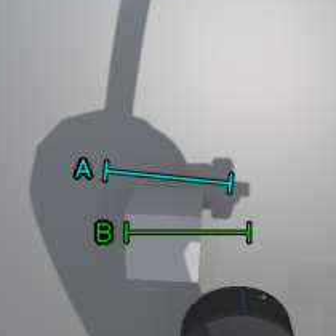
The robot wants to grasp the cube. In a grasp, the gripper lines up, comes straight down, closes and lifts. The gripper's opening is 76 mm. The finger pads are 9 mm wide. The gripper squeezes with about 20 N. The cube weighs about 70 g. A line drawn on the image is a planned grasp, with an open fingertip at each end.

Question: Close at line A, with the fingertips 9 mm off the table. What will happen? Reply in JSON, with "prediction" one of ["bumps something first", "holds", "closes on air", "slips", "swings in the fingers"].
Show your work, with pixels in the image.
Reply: Open fingertips: (105, 171) and (230, 183)
Way in: clear.
Between the pads: nothing. They close 5 mm to the side of it.
Answer: {"prediction": "closes on air"}
